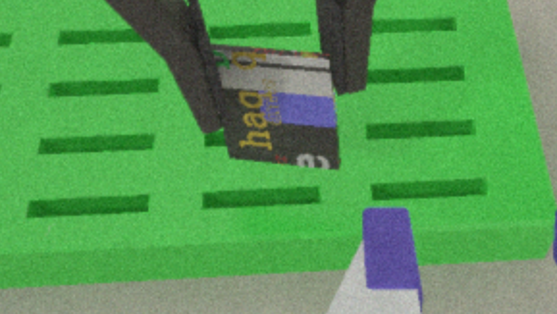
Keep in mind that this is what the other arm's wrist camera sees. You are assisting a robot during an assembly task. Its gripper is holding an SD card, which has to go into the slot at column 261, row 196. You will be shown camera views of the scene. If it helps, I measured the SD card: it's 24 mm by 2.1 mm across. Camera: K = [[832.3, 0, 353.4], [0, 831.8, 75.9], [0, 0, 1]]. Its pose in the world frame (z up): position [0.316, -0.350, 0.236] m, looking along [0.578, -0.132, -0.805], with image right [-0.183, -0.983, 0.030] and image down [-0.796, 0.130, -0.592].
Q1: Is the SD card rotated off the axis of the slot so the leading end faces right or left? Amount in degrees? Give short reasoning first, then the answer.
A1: Leading end at [284, 161]
30 mm back along its center line: [268, 59]
If it were straight, that would be at [278, 78]
The difference has a component of 8.4 px left
At about 5.4 px/mm, that's 8.4 / 5.4 = 1.6 mm
Its tail end leans asin(1.6 / 30) = 3° that way, so its leading end points right
Answer: right, 3 degrees
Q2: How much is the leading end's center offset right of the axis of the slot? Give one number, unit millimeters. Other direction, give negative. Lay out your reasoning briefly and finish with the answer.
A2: Leading end at [284, 161], slot at [261, 196]
Gap along the axis ≈ 12.9 mm
Pushed straight in, it lands at [287, 190]
Its miss has a component of 26.4 px right
Scale that way ≈ 4.47 px/mm
Offset = 26.4 / 4.47 = 5.9 mm
Answer: +5.9
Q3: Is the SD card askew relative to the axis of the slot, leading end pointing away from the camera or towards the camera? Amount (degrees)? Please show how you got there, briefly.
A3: If it were straight, the SD card would be seen about 31° from end-on
It's seen about 40° from end-on
Its tail end leans 40 - 31 = 9° away from the camera, so its leading end points towards the camera
Answer: towards, 9 degrees
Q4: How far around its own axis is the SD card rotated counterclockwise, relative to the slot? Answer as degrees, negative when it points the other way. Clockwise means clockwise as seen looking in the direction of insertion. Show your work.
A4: Across its leading end, its midline runs from [230, 155] to [340, 167]
Matched to the slot, that would run from [228, 166] to [341, 156]
So it's rolled about 14° clockwise
Answer: -14
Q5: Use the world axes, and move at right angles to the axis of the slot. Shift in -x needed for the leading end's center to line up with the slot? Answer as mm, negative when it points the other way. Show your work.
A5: Move right ≈ -5.9 mm, along [-0.04, -1.00, 0.00]
Move away from the camera ≈ -0.9 mm, along [1.00, -0.04, 0.00]
x: -5.9 × -0.04 + -0.9 × 1.0 = -0.7 mm
Answer: +0.7
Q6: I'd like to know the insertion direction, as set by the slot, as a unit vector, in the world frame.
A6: [0.00, 0.00, -1.00]
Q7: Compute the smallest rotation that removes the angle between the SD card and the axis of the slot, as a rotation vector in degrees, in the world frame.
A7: [3, -10, 0]
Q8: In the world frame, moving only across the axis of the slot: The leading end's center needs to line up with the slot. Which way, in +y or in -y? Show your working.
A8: Move right ≈ -5.9 mm, along [-0.04, -1.00, 0.00]
Move away from the camera ≈ -0.9 mm, along [1.00, -0.04, 0.00]
y: -5.9 × -1.0 + -0.9 × -0.04 = 5.9 mm
Answer: +y
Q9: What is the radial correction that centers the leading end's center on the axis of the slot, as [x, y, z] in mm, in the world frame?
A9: [-0.7, 5.9, 0.0]
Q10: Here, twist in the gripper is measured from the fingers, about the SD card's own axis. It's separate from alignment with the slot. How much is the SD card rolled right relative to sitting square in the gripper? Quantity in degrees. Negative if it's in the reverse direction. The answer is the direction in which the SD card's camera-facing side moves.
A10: -27
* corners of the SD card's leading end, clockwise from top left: [232, 152], [341, 163], [339, 170], [229, 159]
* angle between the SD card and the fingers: 9 degrees
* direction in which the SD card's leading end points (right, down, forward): [0.05, 0.71, 0.70]
